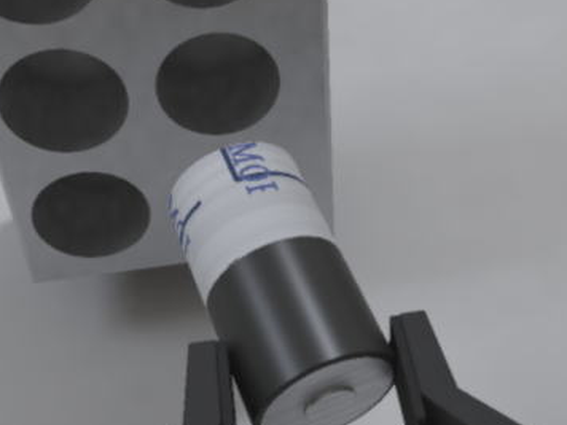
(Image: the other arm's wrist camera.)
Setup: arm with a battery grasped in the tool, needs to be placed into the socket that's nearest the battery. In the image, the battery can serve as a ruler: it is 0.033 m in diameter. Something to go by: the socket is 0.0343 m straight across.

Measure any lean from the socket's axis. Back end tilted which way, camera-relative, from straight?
Away from the camera.
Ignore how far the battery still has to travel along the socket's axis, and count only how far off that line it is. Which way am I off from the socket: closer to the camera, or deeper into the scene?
Deeper into the scene.
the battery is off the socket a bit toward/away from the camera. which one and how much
away, 3.4 mm
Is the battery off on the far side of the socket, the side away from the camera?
Yes
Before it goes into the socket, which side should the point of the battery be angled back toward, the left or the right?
It should be angled back toward the right.
